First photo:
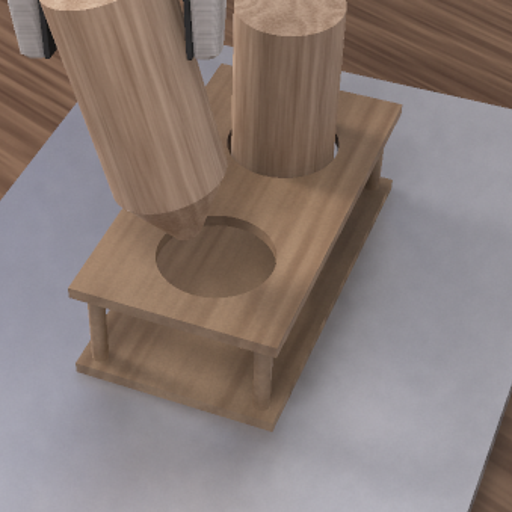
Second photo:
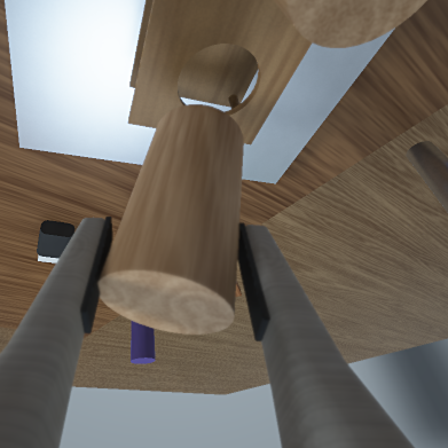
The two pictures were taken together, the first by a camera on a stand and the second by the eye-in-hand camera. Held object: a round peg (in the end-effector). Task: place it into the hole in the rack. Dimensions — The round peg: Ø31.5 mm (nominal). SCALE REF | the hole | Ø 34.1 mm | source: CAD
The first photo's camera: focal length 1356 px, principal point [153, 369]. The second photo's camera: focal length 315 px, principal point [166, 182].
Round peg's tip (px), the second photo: [204, 113]
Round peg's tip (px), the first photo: [188, 231]
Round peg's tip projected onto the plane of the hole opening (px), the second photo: [200, 95]
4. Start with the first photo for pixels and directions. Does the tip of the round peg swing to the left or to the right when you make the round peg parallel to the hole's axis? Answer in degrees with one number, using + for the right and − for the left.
-15
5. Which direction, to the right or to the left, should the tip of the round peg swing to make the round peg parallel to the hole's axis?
Left
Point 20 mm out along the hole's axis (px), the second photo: [227, 113]
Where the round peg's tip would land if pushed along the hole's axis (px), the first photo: [188, 264]
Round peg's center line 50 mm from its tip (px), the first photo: [135, 76]
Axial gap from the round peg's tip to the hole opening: 12.4 mm
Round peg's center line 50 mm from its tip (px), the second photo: [183, 210]
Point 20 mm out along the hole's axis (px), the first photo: [216, 200]
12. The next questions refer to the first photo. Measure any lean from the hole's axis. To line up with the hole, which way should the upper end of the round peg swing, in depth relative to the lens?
Toward the lens
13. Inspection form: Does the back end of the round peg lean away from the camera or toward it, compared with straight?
The back end leans 4° away from the camera.
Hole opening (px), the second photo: [218, 84]
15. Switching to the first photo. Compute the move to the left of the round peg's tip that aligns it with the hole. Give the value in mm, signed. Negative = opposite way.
-7.7
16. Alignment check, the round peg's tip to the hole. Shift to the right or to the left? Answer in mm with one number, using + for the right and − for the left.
7.7
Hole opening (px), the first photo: [216, 255]
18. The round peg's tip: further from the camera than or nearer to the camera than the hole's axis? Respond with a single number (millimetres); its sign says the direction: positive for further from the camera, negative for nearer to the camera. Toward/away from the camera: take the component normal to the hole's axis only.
-3.8
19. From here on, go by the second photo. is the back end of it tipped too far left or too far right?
left
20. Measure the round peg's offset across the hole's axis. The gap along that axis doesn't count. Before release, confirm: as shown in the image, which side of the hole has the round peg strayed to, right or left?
Left
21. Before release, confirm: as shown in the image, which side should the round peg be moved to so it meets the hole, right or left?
Right
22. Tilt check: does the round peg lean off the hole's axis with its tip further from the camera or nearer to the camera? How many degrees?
Further, 7°
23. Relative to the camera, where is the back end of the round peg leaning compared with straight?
Toward the camera
